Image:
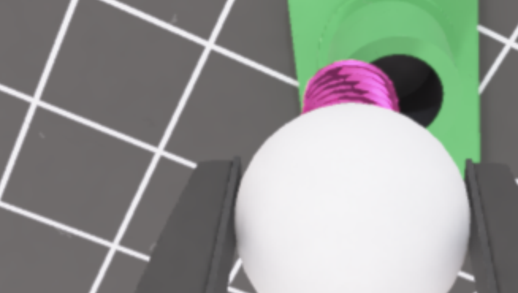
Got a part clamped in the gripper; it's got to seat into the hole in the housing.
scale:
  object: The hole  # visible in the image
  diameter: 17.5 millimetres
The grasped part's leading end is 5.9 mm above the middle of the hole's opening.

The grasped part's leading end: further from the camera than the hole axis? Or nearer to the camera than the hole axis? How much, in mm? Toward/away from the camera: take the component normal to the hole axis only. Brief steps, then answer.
Leading end at (349, 100), hole at (396, 97)
Gap along the axis ≈ 5.9 mm
Pushed straight in, it lands at (348, 86)
Its miss has a component of 18.8 px nearer to the camera
Scale that way ≈ 4.92 px/mm
Offset = 18.8 / 4.92 = 3.8 mm
Final answer: Nearer, 3.8 mm
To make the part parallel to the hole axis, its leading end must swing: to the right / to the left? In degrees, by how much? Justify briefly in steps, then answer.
Leading end at (349, 100)
50 mm back along its center line: (353, 276)
If it were straight, that would be at (368, 268)
The difference has a component of 16.7 px to the left
At about 7.57 px/mm, that's 16.7 / 7.57 = 2.2 mm
Its back end leans asin(2.2 / 50) = 3° that way, so its leading end points to the right
Final answer: Left, 3°
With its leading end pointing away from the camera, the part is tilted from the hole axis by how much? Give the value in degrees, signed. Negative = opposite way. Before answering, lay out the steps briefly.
Leading end at (349, 100)
50 mm back along its center line: (353, 276)
If it were straight, that would be at (368, 268)
The difference has a component of 5.9 px further from the camera
At about 6.12 px/mm, that's 5.9 / 6.12 = 1.0 mm
Its back end leans asin(1.0 / 50) = 1° that way, so its leading end points nearer to the camera
Final answer: -1
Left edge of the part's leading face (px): (307, 107)
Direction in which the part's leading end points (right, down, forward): [0.00, -0.53, 0.85]
